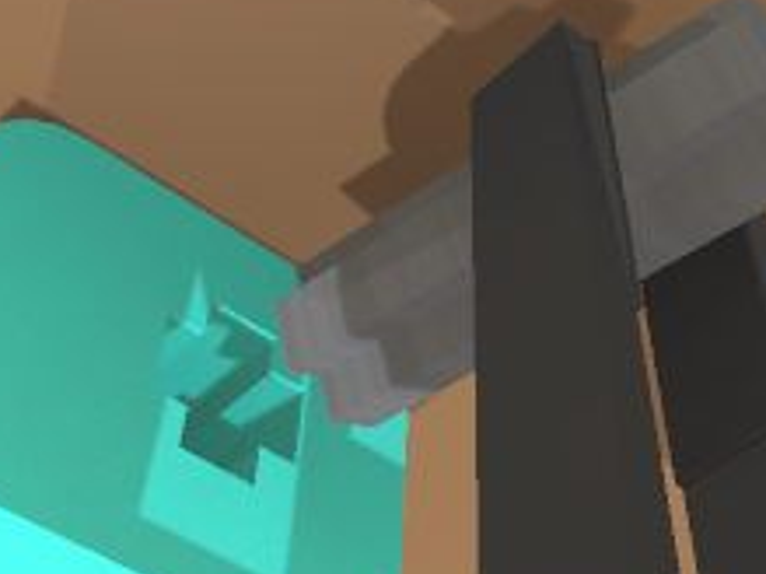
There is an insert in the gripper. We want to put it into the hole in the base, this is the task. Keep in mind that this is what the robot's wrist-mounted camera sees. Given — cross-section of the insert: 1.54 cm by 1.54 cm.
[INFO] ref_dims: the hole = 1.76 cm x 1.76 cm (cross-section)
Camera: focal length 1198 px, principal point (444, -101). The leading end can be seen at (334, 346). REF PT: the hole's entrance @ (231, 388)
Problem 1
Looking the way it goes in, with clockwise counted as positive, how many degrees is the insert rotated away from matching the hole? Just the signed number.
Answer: -26

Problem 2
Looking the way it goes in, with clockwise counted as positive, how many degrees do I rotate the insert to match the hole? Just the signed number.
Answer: +26

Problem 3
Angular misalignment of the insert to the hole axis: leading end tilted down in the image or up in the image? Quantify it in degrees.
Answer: Up, 7°

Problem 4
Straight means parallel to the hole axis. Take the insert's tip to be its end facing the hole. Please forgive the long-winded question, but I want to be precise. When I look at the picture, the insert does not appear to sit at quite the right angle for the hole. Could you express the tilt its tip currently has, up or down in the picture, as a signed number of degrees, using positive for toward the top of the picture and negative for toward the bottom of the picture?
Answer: +7°

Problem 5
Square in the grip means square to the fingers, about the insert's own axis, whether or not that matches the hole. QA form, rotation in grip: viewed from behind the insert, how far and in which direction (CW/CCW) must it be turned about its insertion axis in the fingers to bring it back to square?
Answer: 26° CW

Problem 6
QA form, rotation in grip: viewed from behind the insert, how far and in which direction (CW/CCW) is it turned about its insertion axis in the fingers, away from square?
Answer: 26° CCW

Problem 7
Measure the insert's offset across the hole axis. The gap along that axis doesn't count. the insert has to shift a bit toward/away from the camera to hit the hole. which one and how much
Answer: toward, 2.0 mm

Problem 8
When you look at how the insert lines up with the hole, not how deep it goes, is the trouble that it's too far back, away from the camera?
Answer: Yes

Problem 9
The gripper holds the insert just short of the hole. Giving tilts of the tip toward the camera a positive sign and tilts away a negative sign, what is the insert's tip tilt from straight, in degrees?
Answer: +5°

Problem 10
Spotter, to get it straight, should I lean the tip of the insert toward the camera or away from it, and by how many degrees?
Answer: Away from the camera, 5°
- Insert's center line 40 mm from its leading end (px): (668, 147)
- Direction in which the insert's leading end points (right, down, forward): [-0.76, 0.56, 0.33]
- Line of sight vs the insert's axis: 56°
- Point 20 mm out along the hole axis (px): (357, 284)

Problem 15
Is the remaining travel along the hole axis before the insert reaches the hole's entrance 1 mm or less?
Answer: No
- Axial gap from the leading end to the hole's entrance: 11.9 mm
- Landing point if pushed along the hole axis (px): (261, 404)
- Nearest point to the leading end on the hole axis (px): (304, 328)
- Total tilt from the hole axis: 8°
